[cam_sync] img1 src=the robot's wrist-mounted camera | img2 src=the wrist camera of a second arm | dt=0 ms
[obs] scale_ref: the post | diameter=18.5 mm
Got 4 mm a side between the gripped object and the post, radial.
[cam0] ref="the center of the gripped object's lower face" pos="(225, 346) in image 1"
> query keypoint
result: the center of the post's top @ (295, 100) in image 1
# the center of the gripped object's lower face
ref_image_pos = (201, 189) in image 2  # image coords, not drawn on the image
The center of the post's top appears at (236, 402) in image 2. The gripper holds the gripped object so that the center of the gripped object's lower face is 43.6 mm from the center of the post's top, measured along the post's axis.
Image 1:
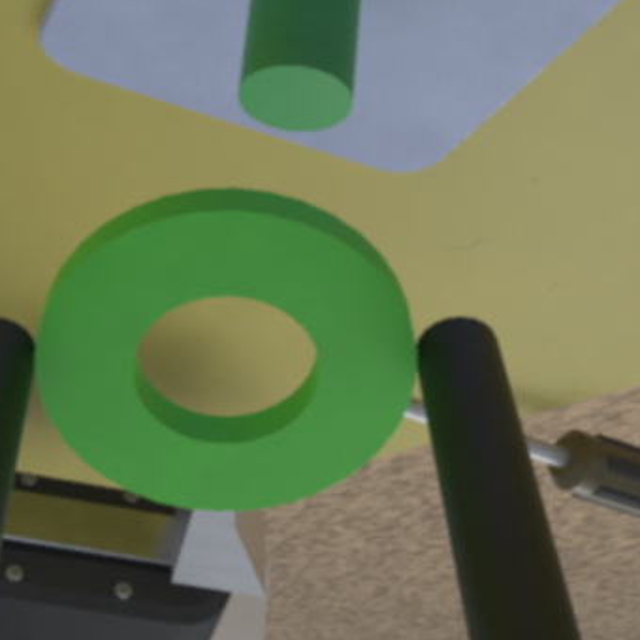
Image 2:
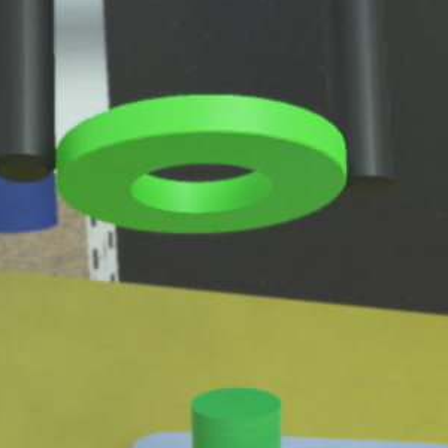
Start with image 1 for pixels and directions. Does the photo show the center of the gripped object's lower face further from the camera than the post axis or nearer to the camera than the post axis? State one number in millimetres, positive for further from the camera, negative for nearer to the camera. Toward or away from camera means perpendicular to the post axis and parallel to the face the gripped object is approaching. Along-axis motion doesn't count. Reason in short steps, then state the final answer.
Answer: Image 1: leading end at (225, 346), post at (295, 100)
Image 2: leading end at (201, 189), post at (236, 402)
Let g be the gap along the axis, d the offset away from image 1's camera, and s the offset to the right in image 1
s ≈ -6.3 mm
In image 1 it looks 36.3 mm out along the axis: 0.83 g + 0.56 d + 0.01 s = 36.3
In image 2 it looks 40.0 mm out along the axis: 0.93 g - 0.35 d + 0.07 s = 40.0
Solving: g = 43.6 mm, d = 0.3 mm
Answer: 0.3

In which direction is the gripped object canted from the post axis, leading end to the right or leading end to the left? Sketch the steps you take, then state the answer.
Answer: Leading end at (225, 346)
10 mm back along its center line: (225, 390)
If it were straight, that would be at (218, 410)
The difference has a component of 5.9 px to the right
At about 7.13 px/mm, that's 5.9 / 7.13 = 0.8 mm
Its tail end leans asin(0.8 / 10) = 5° that way, so its leading end points to the left
Answer: left

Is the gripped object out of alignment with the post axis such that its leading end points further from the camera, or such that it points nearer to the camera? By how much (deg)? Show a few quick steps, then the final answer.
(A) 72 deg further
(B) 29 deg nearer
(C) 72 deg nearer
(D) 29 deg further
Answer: If it were straight, the gripped object would be seen about 67° from end-on
It's seen about 38° from end-on
Its tail end leans 67 - 38 = 29° nearer to the camera, so its leading end points further from the camera
Answer: D

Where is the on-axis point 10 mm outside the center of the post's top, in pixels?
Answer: (289, 152)

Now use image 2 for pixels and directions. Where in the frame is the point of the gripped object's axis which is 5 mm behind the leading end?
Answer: (200, 163)

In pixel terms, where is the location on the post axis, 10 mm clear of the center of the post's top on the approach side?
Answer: (235, 356)

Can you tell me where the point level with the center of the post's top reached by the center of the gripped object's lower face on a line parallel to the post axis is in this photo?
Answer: (206, 406)

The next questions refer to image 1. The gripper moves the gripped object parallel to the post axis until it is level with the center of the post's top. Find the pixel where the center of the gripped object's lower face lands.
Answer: (256, 98)
